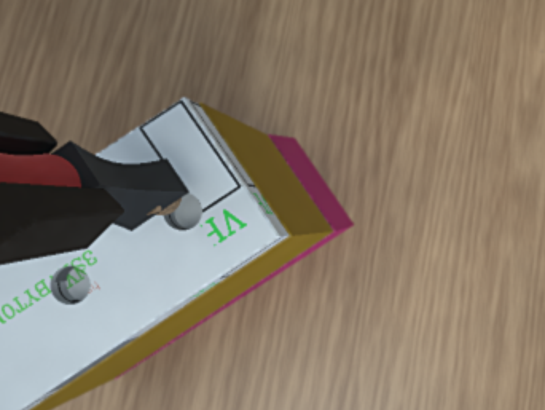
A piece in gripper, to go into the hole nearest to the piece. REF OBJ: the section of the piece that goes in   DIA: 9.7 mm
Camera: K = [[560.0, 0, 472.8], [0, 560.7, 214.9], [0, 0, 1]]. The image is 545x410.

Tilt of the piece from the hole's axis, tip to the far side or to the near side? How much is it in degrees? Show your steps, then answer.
If it were straight, the piece would be seen about 26° from end-on
It's seen about 29° from end-on
Its tail end leans 29 - 26 = 3° to the far side, so its tip points to the near side
Answer: 3° to the near side
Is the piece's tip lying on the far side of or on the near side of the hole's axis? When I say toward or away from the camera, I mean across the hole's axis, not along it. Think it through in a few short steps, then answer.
Tip at [163, 195], hole at [182, 211]
Gap along the axis ≈ 4.7 mm
Pushed straight in, it lands at [172, 196]
Its miss has a component of 11.1 px to the far side
Scale that way ≈ 3.95 px/mm
Offset = 11.1 / 3.95 = 2.8 mm
Answer: far side
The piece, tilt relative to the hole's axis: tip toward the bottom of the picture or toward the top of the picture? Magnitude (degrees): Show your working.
Tip at [163, 195]
20 mm back along its center line: [112, 192]
If it were straight, that would be at [117, 191]
The difference has a component of 1.0 px toward the bottom of the picture
At about 4.63 px/mm, that's 1.0 / 4.63 = 0.2 mm
Its tail end leans asin(0.2 / 20) = 1° that way, so its tip points toward the top of the picture
Answer: 1° up
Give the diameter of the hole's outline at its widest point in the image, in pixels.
39
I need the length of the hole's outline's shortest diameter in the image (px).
38
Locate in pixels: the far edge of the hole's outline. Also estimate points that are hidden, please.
[162, 210]
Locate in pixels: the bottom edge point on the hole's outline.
[181, 230]
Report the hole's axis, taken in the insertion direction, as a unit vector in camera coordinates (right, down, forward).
[-0.06, 0.01, 1.00]
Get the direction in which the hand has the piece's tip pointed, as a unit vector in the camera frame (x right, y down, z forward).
[0.00, 0.00, 1.00]
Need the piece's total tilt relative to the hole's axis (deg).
3
